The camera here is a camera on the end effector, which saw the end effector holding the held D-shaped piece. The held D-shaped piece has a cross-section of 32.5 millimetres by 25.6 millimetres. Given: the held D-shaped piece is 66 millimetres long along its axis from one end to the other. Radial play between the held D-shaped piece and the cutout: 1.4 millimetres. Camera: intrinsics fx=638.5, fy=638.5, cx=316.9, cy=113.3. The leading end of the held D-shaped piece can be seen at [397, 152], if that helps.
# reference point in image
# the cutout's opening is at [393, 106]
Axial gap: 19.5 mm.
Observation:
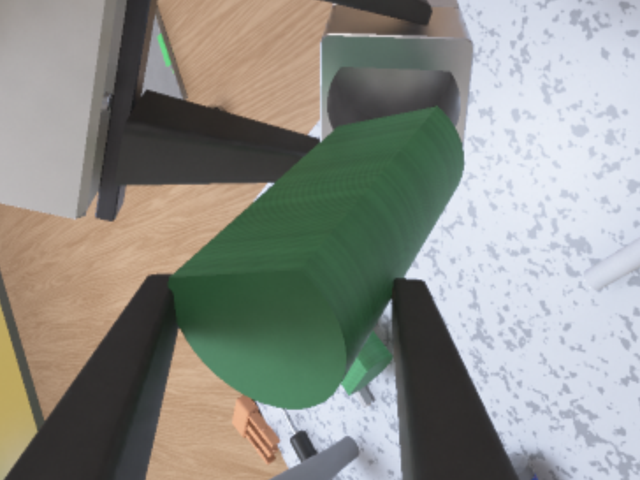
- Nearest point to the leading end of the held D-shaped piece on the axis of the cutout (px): [393, 139]
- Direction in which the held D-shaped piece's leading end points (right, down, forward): [0.45, -0.36, 0.82]
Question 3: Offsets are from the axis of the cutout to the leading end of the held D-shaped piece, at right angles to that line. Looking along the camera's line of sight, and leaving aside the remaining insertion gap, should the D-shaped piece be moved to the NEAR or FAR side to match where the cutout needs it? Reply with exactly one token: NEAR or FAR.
NEAR
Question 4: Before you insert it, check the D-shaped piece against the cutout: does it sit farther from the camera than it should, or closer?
Farther
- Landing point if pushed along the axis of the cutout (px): [397, 118]
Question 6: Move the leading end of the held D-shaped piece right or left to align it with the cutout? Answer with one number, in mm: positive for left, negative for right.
+1
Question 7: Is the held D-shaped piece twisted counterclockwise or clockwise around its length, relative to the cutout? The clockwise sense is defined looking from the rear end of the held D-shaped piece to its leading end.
Counterclockwise
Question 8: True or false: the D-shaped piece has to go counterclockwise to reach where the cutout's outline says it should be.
False.
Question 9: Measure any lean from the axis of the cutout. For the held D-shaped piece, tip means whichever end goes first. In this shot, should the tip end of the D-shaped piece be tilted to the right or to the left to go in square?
It should be tilted to the left.
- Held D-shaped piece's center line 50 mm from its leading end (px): [298, 269]
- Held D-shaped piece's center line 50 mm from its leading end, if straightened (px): [399, 288]
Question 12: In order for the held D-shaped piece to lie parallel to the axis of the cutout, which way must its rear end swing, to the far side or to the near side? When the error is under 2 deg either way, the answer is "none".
none
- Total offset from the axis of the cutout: 4 mm
